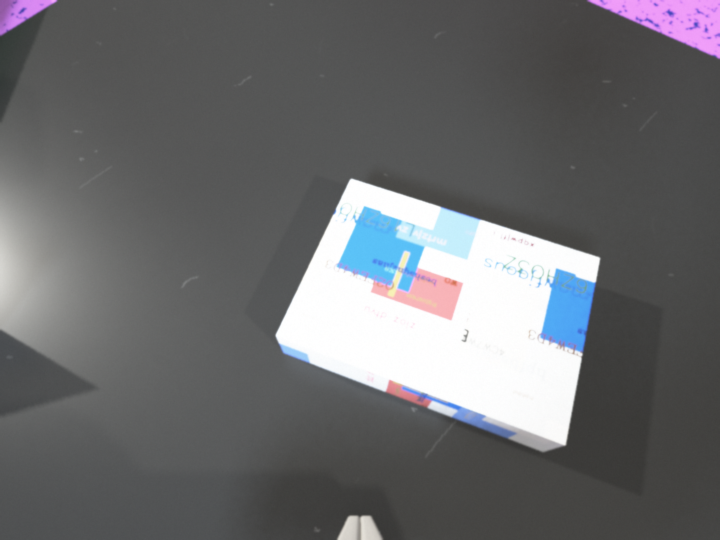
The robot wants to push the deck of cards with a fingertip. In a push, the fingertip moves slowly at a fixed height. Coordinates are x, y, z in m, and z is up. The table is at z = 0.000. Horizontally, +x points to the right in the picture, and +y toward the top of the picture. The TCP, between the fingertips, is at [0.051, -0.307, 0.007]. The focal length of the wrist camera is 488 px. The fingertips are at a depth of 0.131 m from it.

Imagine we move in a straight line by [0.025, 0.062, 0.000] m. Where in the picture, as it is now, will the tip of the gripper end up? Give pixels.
[436, 316]

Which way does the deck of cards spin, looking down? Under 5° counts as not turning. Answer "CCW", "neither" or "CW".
neither

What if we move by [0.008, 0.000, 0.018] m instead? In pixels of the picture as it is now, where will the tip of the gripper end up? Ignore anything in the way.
[396, 536]
